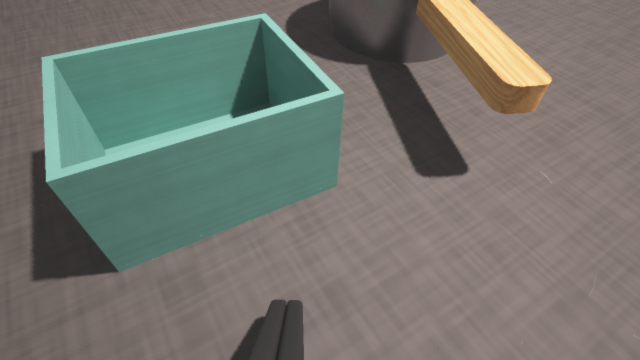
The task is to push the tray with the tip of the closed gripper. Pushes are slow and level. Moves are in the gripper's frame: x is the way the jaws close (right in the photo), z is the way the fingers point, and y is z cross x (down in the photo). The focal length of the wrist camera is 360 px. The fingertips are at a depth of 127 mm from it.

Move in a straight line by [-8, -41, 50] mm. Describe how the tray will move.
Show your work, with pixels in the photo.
The push goes from [286, 306] to [281, 171].
In the photo, it goes mostly up.
The center of mass is at [203, 136]. Projected to the push's height, it's at [208, 153].
The push's line passes right of the center of mass.
Pushing up, right of the center of mass, turns it counterclockwise.
Answer: It slides, and turns counterclockwise by about 10° (seen from above).
